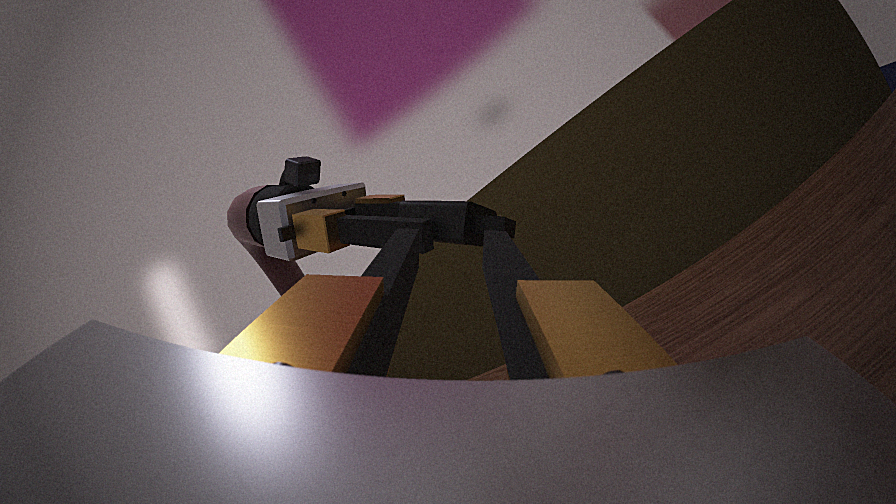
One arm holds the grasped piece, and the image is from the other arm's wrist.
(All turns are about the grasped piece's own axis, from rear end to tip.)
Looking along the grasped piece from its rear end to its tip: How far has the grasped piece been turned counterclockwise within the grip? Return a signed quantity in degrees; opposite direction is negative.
20
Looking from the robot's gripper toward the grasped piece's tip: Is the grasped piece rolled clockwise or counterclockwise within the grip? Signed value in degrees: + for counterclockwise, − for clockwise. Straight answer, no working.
20
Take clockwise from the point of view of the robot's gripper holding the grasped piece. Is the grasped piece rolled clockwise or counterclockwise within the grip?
counterclockwise
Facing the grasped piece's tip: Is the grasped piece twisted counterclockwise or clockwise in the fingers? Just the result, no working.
clockwise
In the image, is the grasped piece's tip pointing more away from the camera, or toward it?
toward
